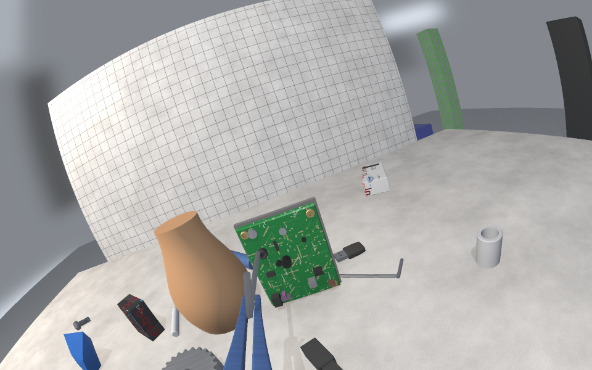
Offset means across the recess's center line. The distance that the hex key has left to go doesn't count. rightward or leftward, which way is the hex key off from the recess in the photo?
leftward

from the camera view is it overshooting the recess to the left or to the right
to the left

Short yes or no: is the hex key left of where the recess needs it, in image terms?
Yes

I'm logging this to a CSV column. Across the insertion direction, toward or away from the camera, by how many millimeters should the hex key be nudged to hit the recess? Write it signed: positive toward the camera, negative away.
-12.6

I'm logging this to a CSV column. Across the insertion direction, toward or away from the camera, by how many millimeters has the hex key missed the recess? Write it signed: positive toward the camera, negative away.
12.6

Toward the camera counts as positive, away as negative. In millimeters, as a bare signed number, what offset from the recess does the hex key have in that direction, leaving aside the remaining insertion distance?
12.6

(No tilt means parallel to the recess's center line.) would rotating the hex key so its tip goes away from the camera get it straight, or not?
no

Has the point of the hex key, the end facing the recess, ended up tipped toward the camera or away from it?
Away from it
